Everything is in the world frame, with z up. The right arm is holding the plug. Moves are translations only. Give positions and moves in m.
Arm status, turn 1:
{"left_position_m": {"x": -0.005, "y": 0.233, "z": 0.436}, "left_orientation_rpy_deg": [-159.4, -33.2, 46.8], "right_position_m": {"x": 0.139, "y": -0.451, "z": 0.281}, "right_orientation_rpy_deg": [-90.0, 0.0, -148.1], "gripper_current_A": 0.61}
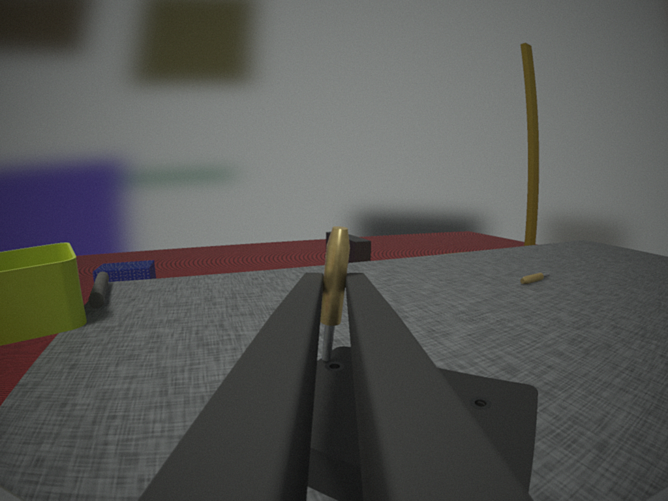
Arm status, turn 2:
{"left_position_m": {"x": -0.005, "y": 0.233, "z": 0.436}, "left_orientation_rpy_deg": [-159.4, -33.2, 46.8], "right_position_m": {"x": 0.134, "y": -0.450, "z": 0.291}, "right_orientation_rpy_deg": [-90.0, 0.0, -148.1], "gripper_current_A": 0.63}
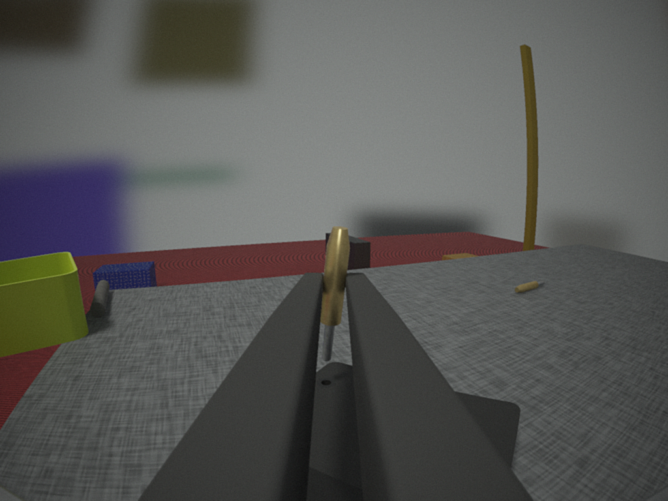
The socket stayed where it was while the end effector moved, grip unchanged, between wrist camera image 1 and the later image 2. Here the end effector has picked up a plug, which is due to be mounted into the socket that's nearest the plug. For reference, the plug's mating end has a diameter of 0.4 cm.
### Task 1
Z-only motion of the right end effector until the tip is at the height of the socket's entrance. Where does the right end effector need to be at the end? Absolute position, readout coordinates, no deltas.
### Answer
{"x": 0.134, "y": -0.450, "z": 0.280}
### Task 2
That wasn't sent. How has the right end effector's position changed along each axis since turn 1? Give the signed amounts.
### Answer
{"x": -0.005, "y": 0.001, "z": 0.010}
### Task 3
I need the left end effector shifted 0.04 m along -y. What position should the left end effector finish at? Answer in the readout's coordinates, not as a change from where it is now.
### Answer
{"x": -0.005, "y": 0.193, "z": 0.436}
